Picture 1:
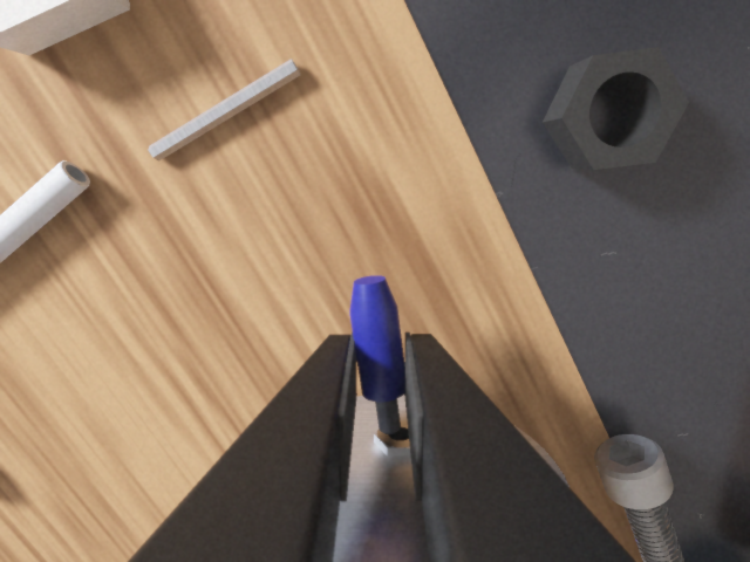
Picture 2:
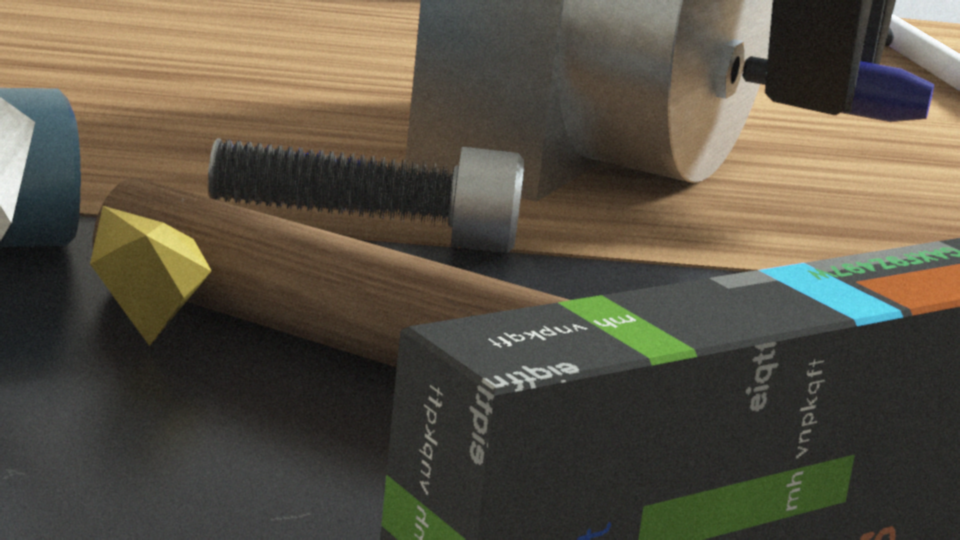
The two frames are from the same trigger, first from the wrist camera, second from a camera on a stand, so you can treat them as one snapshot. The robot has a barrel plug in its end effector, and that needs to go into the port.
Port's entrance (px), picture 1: (399, 433)
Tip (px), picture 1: (390, 429)
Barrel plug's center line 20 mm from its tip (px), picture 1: (380, 355)
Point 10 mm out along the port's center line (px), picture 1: (400, 397)
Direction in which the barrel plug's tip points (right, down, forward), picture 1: [0.13, 0.96, 0.24]
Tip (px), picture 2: (744, 68)
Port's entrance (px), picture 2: (735, 70)
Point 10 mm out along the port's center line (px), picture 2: (780, 79)
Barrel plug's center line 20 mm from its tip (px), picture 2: (839, 85)
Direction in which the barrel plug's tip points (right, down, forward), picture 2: [-0.94, -0.21, 0.26]
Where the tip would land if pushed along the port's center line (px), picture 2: (738, 66)
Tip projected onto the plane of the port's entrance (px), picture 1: (390, 434)
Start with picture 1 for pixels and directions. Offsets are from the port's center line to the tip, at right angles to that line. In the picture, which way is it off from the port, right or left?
left
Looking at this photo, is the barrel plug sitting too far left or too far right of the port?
It's sitting too far left.
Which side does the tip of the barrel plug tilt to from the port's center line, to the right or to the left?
Right
